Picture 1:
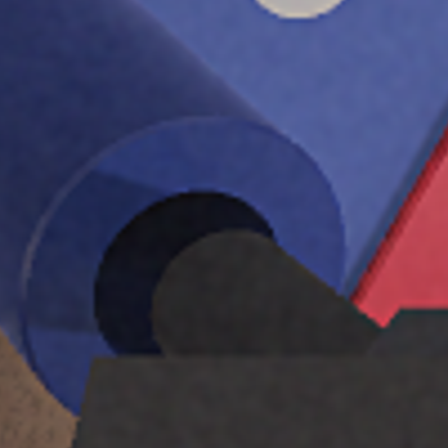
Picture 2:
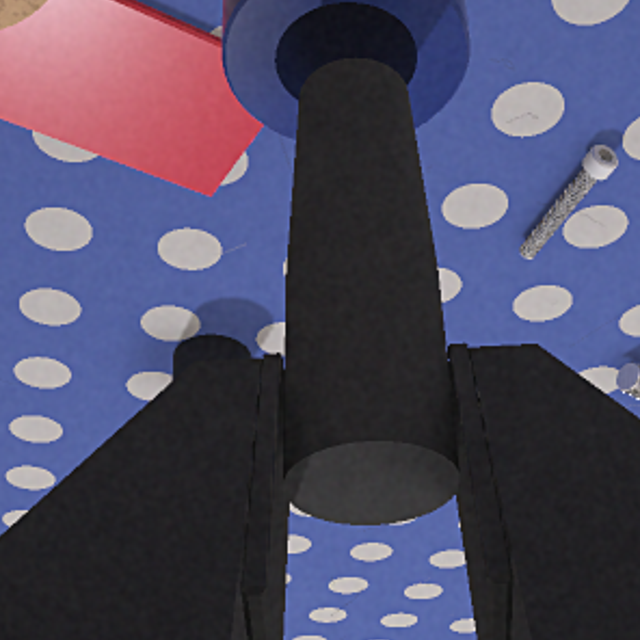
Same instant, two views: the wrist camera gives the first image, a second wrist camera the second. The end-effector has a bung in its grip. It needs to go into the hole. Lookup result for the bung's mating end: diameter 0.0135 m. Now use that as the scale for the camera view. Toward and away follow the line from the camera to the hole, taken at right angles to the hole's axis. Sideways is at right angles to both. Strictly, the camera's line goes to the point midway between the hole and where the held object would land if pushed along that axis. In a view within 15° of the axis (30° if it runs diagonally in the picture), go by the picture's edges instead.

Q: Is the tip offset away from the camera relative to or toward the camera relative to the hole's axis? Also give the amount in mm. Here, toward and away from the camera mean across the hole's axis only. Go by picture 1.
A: 0.0 mm
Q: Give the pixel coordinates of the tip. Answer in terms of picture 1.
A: (224, 303)
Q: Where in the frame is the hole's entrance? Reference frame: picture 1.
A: (188, 284)
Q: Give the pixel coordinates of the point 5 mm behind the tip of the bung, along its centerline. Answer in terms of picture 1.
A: (253, 334)
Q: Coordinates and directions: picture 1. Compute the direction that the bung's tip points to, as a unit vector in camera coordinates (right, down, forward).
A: [-0.45, -0.50, 0.74]
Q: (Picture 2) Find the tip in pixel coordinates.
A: (354, 101)
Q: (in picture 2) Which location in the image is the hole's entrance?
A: (346, 61)
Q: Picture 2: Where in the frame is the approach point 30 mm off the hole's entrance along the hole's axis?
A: (358, 309)
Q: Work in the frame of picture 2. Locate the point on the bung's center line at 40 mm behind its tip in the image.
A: (370, 461)
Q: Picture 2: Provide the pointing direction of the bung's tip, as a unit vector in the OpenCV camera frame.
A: [-0.03, -0.89, 0.46]
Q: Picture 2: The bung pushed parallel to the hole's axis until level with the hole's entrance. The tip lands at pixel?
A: (352, 66)
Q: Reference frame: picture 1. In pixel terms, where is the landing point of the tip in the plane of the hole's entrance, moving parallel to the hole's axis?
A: (198, 275)
